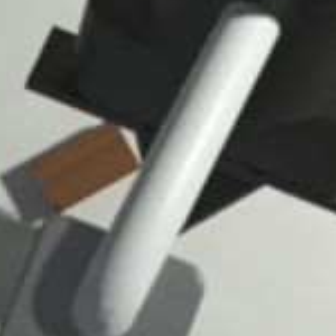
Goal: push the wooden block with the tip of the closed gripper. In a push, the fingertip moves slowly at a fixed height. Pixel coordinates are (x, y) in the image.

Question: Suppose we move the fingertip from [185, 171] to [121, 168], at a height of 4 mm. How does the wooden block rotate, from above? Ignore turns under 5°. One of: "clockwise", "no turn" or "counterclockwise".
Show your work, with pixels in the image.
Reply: In the image, it goes mostly left.
The center of mass is at [85, 166].
The push's line passes through the center of mass.
Pushing left, through the center of mass, slides it with almost no turn.
Answer: no turn
